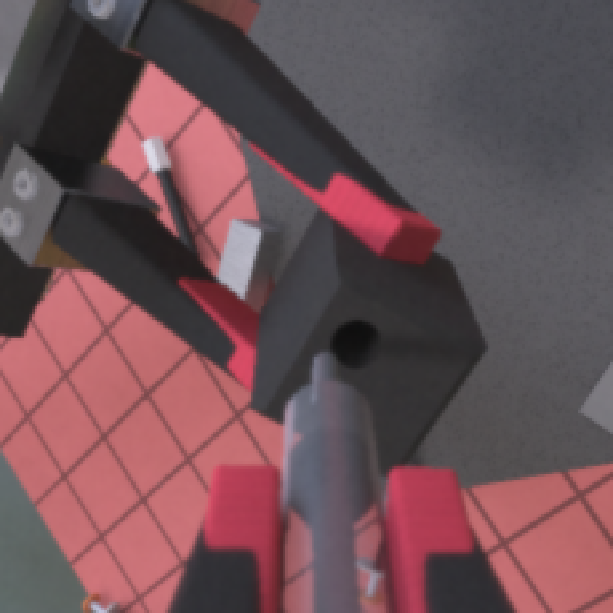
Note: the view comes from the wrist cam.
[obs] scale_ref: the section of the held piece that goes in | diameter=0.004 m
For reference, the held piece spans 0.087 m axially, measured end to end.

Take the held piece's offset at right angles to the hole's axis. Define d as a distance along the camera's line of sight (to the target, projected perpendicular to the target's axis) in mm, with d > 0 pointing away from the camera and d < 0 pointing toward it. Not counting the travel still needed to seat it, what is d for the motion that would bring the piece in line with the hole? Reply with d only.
0.9
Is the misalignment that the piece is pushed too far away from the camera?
No
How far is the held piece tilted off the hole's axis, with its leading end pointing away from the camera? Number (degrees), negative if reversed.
0
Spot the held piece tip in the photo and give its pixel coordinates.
(325, 363)
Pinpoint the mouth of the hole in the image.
(356, 344)
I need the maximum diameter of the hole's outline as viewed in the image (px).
52 px
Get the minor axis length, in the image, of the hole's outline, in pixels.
48 px
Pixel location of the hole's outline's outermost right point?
(382, 342)
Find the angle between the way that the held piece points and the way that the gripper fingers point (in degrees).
0°
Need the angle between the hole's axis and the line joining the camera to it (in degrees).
22°
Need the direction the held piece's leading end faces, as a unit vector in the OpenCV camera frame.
[-0.02, -0.52, 0.85]
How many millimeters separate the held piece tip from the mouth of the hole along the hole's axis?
7.9 mm
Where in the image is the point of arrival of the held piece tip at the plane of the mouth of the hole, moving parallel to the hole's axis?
(324, 341)
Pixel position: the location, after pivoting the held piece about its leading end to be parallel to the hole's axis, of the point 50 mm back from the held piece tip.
(335, 571)
